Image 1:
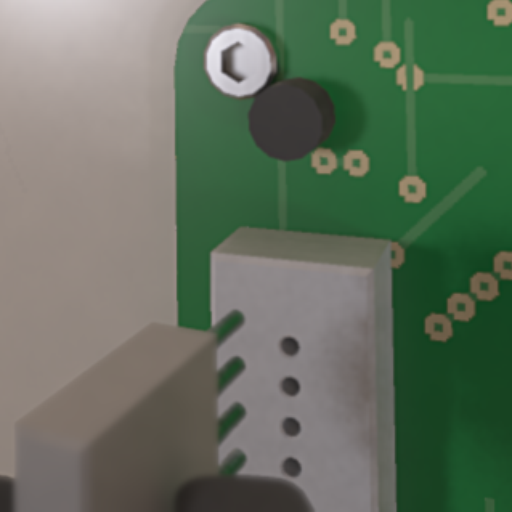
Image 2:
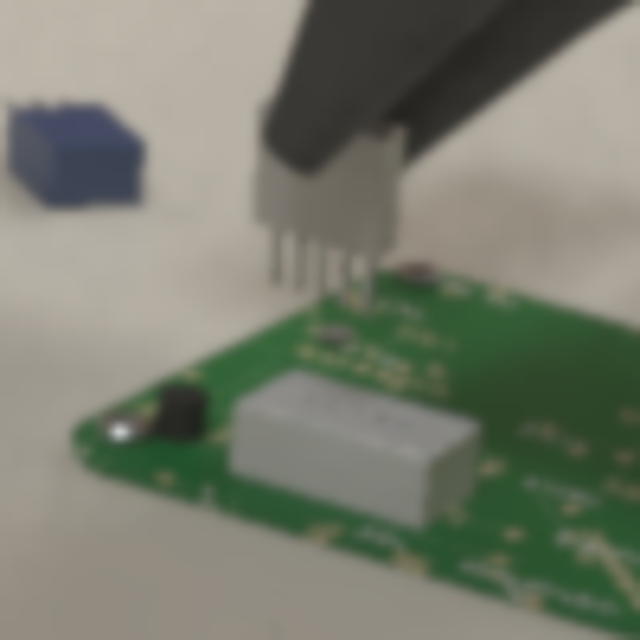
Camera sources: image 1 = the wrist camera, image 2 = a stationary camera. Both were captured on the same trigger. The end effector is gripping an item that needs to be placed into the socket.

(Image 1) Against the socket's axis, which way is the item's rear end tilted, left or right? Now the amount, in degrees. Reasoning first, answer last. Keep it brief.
Tip at (237, 411)
10 mm back along its center line: (155, 499)
If it were straight, that would be at (176, 498)
The difference has a component of 21.6 px left
At about 20.48 px/mm, that's 21.6 / 20.48 = 1.1 mm
Its rear end leans asin(1.1 / 10) = 6° that way, so its tip points right
=> 6 degrees left
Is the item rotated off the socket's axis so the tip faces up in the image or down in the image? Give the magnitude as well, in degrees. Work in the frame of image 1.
1 degree up
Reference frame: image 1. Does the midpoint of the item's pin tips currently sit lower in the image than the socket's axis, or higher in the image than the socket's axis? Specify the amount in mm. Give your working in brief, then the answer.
Tip at (237, 411), socket at (291, 427)
Gap along the axis ≈ 10.4 mm
Pushed straight in, it lands at (283, 345)
Its miss has a component of 81.1 px up in the image
Scale that way ≈ 15.86 px/mm
Offset = 81.1 / 15.86 = 5.1 mm
=> 5.1 mm higher
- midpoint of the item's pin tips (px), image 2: (320, 298)
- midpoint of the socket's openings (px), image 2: (359, 411)
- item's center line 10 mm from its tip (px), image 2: (326, 203)
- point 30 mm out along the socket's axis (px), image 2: (388, 114)
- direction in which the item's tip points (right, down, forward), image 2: [-0.13, 0.88, 0.45]
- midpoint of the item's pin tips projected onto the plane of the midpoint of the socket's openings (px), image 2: (311, 399)
